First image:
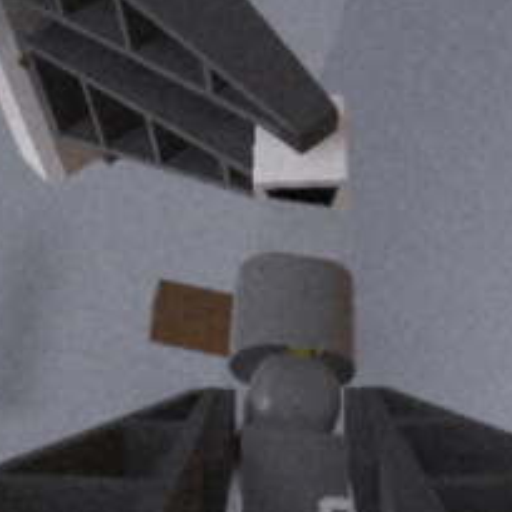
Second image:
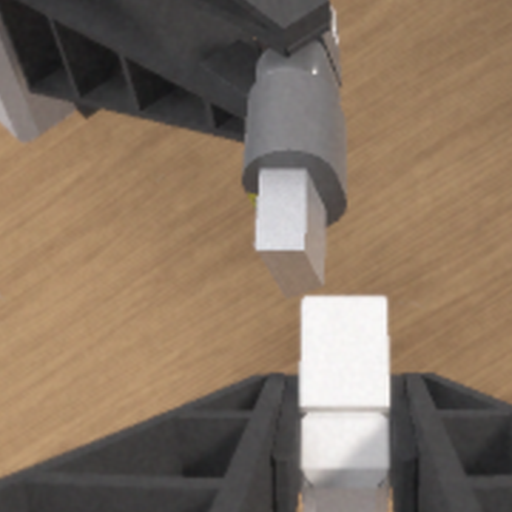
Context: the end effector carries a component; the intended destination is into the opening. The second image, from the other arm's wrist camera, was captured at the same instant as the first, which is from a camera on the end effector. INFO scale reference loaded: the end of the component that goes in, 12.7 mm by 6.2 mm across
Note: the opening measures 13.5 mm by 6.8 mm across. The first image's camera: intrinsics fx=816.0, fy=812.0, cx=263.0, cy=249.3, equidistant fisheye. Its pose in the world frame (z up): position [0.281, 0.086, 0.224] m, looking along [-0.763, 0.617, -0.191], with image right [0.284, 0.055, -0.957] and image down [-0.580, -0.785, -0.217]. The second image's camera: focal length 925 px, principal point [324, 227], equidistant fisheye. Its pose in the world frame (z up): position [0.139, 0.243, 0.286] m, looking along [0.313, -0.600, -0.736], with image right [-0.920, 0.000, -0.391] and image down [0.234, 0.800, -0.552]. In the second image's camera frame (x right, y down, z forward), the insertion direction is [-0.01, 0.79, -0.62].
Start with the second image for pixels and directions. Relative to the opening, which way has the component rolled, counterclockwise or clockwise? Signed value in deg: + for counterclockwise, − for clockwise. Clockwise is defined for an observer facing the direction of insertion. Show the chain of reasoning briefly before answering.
Across its tip, its midline runs from [271, 275] to [313, 268]
Matched to the opening, that would run from [270, 272] to [314, 272]
So it's rolled about 15° clockwise
Answer: -15
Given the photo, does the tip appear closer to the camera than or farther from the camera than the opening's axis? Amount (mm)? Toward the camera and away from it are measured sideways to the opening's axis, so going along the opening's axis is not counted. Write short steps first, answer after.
The second image: tip at [292, 272], opening at [344, 333]
The first image: tip at [296, 214], opening at [302, 199]
Let g be the gap along the axis, d the offset away from the second image's camera, and s the offset to the right in the second image
s ≈ -6.8 mm
In the second image it looks 8.2 mm out along the axis: 0.85 g - 0.52 d - 0.02 s = 8.2
In the first image it looks -0.9 mm across the axis (right is positive): 1.0 d + 0.09 s = -0.9
Solving: g = 9.3 mm, d = -0.3 mm
Answer: 0.3 mm closer
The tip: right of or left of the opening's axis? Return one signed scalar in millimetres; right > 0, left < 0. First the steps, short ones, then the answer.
Tip at [292, 272], opening at [344, 333]
Gap along the axis ≈ 9.3 mm
Pushed straight in, it lands at [290, 331]
Its miss has a component of 53.6 px left
Scale that way ≈ 7.83 px/mm
Offset = 53.6 / 7.83 = 6.8 mm
Answer: -6.8
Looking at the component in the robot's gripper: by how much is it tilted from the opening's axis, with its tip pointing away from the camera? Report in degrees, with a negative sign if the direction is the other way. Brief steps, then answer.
Tip at [292, 272]
30 mm back along its center line: [297, 111]
If it were straight, that would be at [298, 113]
The difference has a component of 1.9 px closer to the camera
At about 4.6 px/mm, that's 1.9 / 4.6 = 0.4 mm
Its back end leans asin(0.4 / 30) = 1° that way, so its tip points farther from the camera
Answer: +1
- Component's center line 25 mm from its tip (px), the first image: [293, 343]
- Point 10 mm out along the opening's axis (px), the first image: [302, 243]
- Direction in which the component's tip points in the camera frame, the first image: [0.05, -0.79, 0.62]
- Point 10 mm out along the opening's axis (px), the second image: [344, 269]
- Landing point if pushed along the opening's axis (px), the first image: [297, 173]
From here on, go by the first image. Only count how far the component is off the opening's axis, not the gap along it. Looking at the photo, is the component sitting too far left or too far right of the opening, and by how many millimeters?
Too far left, 0.9 mm
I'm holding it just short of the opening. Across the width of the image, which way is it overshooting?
To the left.
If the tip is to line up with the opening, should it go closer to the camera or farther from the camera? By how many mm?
6.8 mm farther
